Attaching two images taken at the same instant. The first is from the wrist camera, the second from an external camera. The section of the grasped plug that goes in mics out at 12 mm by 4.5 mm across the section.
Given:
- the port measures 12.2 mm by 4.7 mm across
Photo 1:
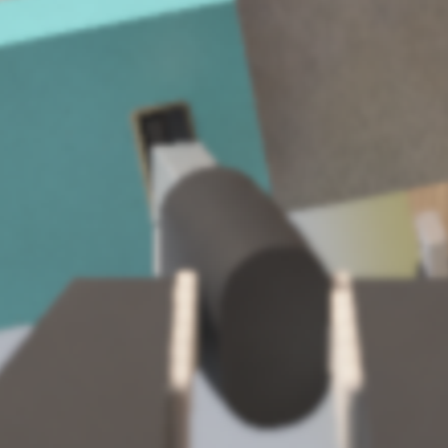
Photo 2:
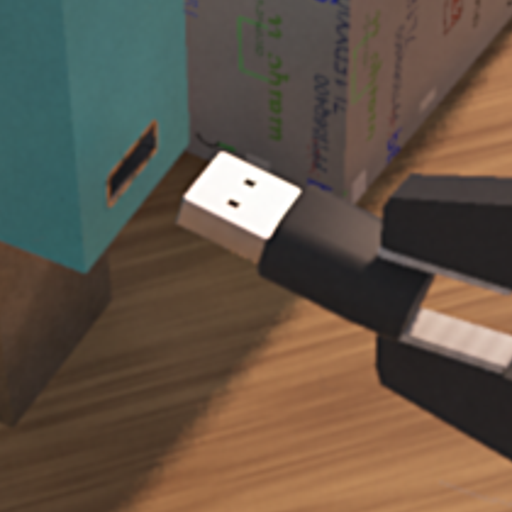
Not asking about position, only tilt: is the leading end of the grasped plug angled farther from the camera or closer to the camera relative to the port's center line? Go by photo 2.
closer
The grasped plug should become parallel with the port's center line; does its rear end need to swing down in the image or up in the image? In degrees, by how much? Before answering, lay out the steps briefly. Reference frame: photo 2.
Leading end at (198, 186)
30 mm back along its center line: (410, 291)
If it were straight, that would be at (414, 263)
The difference has a component of 28.1 px down in the image
At about 8.08 px/mm, that's 28.1 / 8.08 = 3.5 mm
Its rear end leans asin(3.5 / 30) = 7° that way, so its leading end points up in the image
Answer: 7° up
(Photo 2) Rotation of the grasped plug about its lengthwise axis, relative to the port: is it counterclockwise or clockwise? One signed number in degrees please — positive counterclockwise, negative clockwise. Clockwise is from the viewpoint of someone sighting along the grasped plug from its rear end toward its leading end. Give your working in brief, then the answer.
Across its leading end, its midline runs from (194, 199) to (202, 173)
Matched to the port, that would run from (195, 198) to (200, 175)
So it's rolled about 10° clockwise
Answer: -10
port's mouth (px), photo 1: (172, 168)
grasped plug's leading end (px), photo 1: (177, 208)
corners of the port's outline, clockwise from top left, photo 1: (135, 113), (184, 104), (209, 222), (160, 231)
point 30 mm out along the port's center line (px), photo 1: (186, 305)
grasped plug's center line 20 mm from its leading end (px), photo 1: (236, 285)
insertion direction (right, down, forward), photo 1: [-0.07, -0.34, 0.94]
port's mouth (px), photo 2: (132, 163)
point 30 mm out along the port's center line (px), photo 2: (341, 237)
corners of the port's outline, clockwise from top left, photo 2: (154, 122), (155, 148), (110, 204), (108, 178)
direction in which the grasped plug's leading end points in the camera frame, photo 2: [-0.86, -0.42, 0.29]
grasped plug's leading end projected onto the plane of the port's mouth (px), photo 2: (132, 163)
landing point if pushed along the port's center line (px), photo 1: (173, 169)
